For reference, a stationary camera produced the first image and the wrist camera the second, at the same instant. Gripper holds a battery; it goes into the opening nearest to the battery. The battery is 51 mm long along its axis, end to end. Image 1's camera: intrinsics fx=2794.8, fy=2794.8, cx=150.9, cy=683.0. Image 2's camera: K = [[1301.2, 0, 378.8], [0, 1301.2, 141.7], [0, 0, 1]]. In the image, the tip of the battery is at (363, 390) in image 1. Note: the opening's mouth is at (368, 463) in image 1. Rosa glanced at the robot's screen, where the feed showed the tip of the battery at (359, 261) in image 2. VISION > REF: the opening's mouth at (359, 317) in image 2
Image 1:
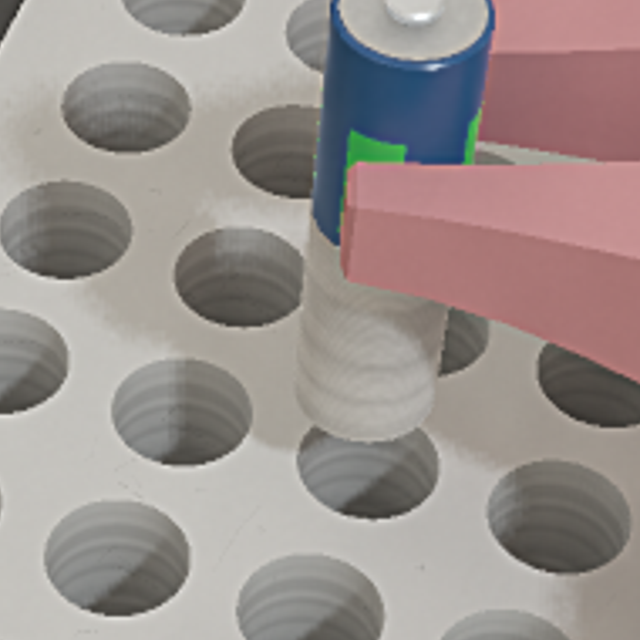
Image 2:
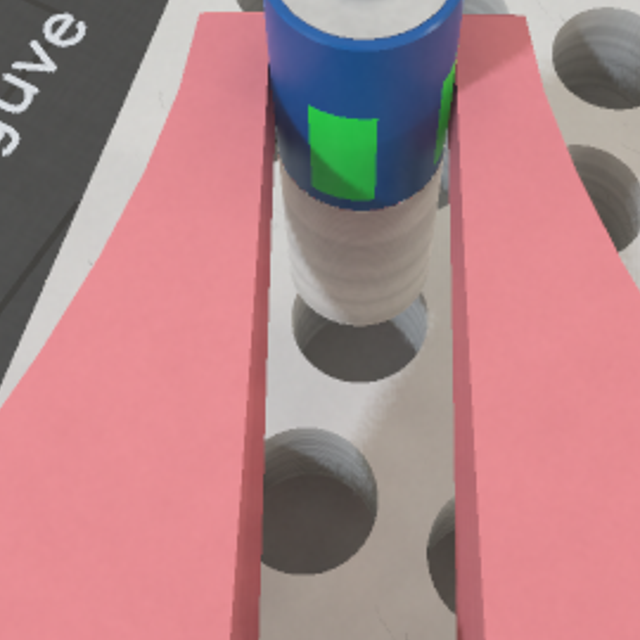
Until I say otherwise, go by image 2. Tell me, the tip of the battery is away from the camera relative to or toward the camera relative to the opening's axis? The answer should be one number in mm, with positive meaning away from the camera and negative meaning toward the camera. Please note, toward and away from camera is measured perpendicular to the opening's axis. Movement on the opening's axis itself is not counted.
1.5
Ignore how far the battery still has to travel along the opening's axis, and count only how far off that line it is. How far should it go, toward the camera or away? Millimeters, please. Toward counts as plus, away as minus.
+1.5 mm
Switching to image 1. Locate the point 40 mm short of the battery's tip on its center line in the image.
(402, 94)
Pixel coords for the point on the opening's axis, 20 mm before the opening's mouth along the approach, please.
(386, 334)
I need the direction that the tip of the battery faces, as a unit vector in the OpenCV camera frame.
[-0.02, 0.57, 0.82]
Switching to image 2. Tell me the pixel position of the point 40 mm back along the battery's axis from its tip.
(362, 42)
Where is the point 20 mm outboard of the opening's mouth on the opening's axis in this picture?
(360, 239)
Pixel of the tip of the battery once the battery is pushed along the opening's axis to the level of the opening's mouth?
(359, 304)
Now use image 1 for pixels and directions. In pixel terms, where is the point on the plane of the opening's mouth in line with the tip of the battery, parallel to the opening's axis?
(354, 463)
